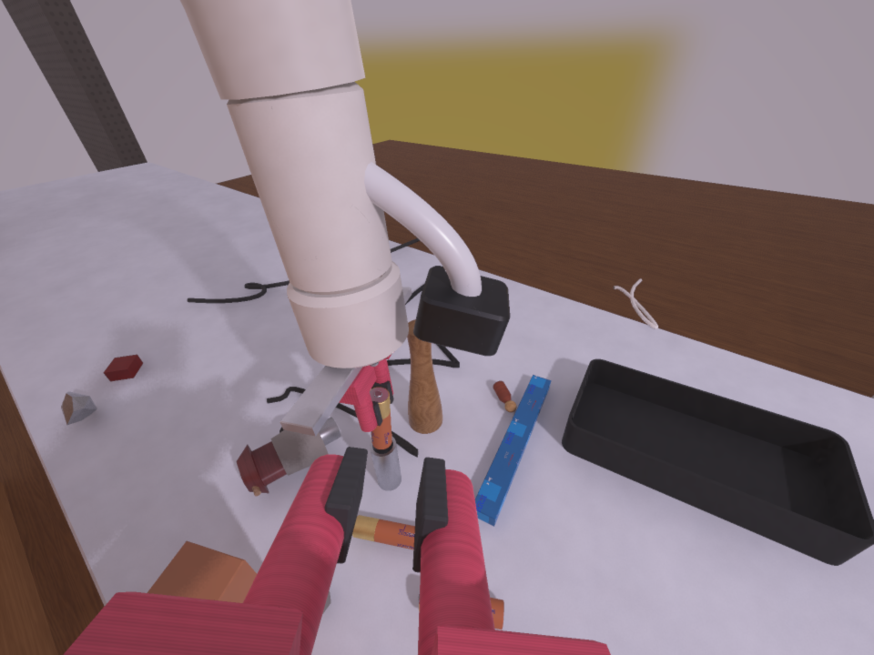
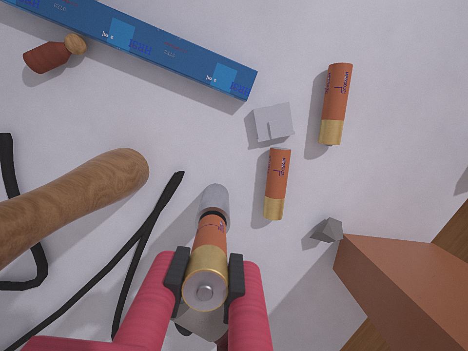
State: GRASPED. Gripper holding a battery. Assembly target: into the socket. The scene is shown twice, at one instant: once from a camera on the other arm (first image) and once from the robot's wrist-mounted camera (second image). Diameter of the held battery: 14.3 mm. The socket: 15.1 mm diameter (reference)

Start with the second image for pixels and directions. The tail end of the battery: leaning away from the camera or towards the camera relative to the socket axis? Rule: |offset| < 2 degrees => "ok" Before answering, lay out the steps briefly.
Tip at (212, 227)
50 mm back along its center line: (205, 291)
If it were straight, that would be at (203, 302)
The difference has a component of 11.1 px towards the camera
At about 2.84 px/mm, that's 11.1 / 2.84 = 3.9 mm
Its tail end leans asin(3.9 / 50) = 4° that way, so its tip points away from the camera
So: towards
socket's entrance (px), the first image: (382, 444)
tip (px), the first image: (382, 441)
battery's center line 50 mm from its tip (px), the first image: (378, 394)
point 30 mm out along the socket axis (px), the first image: (377, 418)
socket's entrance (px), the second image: (212, 223)
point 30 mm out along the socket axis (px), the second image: (208, 256)
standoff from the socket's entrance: 4.4 mm
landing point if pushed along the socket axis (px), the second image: (212, 223)
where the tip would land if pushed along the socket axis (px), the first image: (382, 444)

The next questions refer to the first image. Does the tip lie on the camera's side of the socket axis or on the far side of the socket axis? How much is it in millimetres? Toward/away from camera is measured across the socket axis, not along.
far side, 0.1 mm

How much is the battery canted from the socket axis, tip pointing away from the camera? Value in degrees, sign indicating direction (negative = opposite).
2

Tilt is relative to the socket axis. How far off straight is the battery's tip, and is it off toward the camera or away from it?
2°, away from the camera
